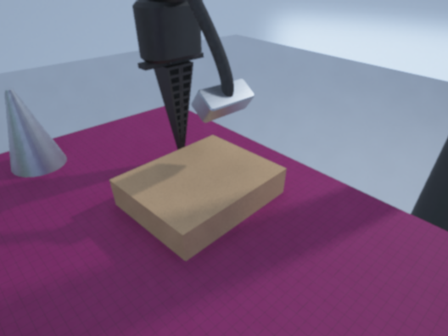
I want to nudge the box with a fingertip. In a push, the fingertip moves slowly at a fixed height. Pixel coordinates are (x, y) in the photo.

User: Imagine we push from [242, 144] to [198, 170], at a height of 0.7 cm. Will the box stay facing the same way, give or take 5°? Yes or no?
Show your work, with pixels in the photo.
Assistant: In the photo, it goes mostly left.
The center of mass is at [201, 186]. Projected to the push's height, it's at [202, 193].
The push's line passes above the center of mass.
Pushing left, above the center of mass, turns it counterclockwise.
Answer: No
